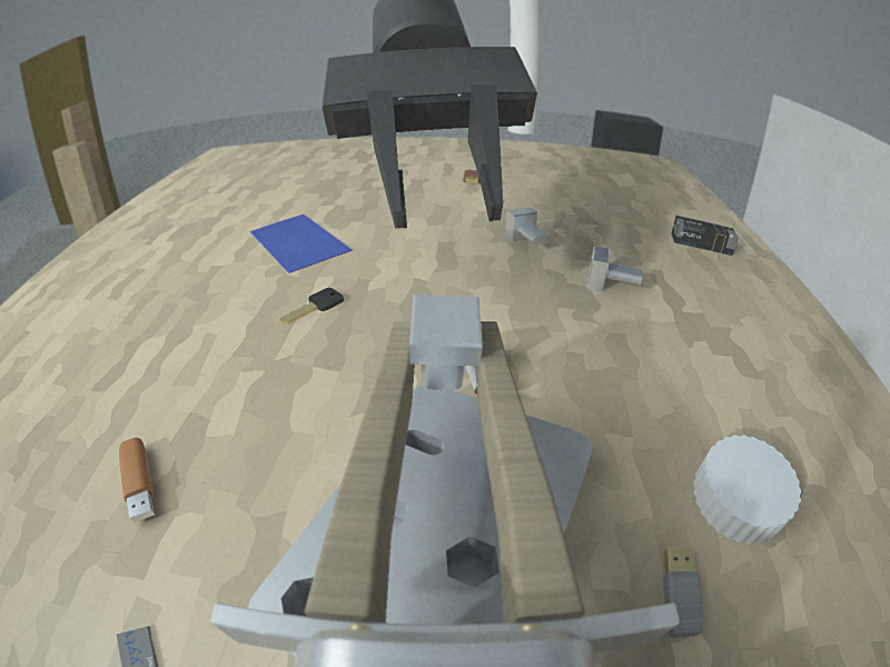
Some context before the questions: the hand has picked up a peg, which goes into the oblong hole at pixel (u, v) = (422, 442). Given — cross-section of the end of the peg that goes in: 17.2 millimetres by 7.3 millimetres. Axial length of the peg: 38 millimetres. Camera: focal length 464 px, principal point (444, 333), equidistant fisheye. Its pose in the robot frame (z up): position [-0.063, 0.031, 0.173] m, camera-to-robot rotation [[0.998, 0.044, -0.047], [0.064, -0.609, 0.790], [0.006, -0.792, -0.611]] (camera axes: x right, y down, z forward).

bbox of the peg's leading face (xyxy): [421, 374, 462, 389]
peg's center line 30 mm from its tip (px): (445, 333)
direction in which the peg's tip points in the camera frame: [-0.04, 0.66, 0.75]
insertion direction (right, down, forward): [-0.01, 0.79, 0.61]
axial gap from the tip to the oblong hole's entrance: 23.4 mm
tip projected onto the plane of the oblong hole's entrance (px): (441, 420)
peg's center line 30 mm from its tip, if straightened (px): (442, 323)

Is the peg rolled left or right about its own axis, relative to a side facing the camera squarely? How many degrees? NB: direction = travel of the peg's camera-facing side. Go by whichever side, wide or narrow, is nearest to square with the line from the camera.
right, 3°

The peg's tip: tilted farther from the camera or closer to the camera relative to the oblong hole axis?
farther

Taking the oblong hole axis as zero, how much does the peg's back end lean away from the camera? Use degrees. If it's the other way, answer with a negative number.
-11

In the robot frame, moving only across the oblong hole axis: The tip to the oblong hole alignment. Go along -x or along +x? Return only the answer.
-x

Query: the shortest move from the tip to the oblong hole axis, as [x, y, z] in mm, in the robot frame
[-7.2, -13.1, 0.0]

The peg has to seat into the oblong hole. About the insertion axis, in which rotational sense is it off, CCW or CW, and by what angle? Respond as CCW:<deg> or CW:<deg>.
CCW:26

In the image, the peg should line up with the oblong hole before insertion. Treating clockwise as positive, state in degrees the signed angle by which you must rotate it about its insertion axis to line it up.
+26°

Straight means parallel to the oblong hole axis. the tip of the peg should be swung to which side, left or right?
right

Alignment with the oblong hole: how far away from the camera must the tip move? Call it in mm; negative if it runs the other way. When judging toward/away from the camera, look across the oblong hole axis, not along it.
-12.4

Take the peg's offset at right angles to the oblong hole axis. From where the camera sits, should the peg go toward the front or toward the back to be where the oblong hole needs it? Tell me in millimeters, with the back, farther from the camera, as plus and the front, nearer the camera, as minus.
-12.4 mm

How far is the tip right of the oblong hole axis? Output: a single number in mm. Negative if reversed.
8.4

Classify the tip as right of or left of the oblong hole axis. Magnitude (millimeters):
right, 8.4 mm
